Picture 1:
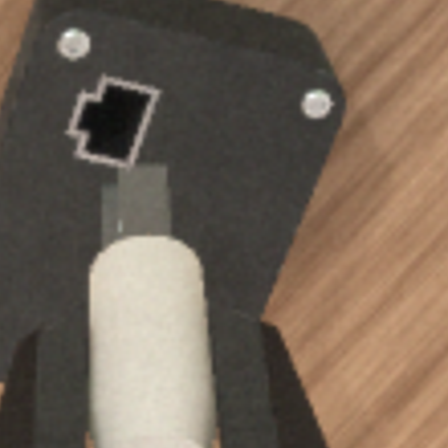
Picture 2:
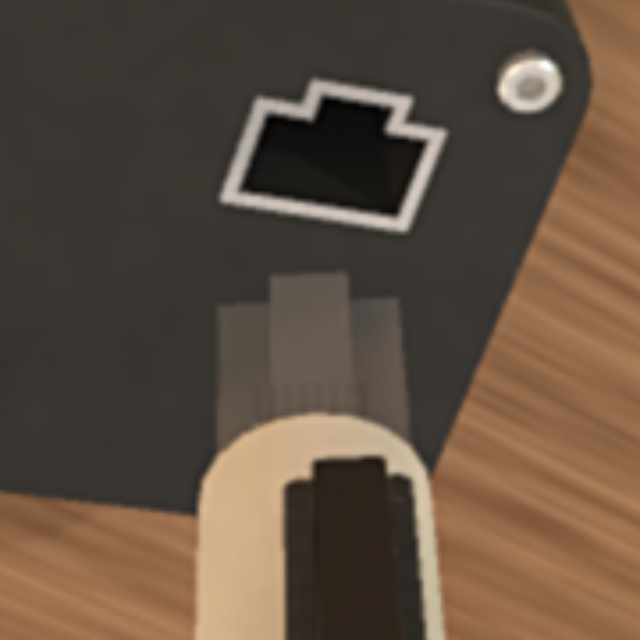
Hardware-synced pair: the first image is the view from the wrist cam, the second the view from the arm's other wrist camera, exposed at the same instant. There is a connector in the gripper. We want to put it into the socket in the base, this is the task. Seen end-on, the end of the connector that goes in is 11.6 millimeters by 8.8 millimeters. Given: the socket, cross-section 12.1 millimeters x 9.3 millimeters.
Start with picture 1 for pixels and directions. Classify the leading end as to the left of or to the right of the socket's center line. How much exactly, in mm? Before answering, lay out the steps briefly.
Leading end at [142, 198], socket at [117, 122]
Gap along the axis ≈ 14.6 mm
Pushed straight in, it lands at [135, 142]
Its miss has a component of 16.1 px to the right
Scale that way ≈ 6.71 px/mm
Offset = 16.1 / 6.71 = 2.4 mm
=> 2.4 mm right
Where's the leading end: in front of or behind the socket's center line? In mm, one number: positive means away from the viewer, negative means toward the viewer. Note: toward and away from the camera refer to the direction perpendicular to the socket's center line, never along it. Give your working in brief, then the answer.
Picture 1: leading end at [142, 198], socket at [117, 122]
Picture 2: leading end at [309, 339], socket at [333, 165]
Let g be the gap along the axis, d the offset away from picture 1's camera, and s the offset to the right in picture 1
s ≈ 2.4 mm
In picture 1 it looks 10.6 mm out along the axis: 0.51 g + 0.86 d - 0.01 s = 10.6
In picture 2 it looks 10.6 mm out along the axis: 0.61 g - 0.06 d + 0.79 s = 10.6
Solving: g = 14.6 mm, d = 3.7 mm
=> +3.7
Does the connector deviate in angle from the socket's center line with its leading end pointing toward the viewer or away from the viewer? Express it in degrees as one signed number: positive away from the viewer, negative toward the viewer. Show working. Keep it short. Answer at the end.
If it were straight, the connector would be seen about 34° from end-on
It's seen about 39° from end-on
Its rear end leans 39 - 34 = 5° away from the viewer, so its leading end points toward the viewer
=> -5
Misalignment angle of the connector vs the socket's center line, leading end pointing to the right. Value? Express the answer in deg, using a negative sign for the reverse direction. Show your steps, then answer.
Leading end at [142, 198]
30 mm back along its center line: [150, 366]
If it were straight, that would be at [160, 346]
The difference has a component of 11.8 px to the left
At about 8.67 px/mm, that's 11.8 / 8.67 = 1.4 mm
Its rear end leans asin(1.4 / 30) = 3° that way, so its leading end points to the right
=> +3
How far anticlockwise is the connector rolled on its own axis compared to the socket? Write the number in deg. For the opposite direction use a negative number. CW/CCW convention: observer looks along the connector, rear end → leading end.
+18
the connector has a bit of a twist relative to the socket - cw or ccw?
ccw
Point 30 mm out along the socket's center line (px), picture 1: [128, 245]
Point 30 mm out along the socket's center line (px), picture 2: [397, 470]
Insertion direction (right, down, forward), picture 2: [-0.19, -0.45, 0.88]
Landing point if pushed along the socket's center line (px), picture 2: [284, 201]
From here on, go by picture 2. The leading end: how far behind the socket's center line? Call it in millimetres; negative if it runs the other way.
+2.2
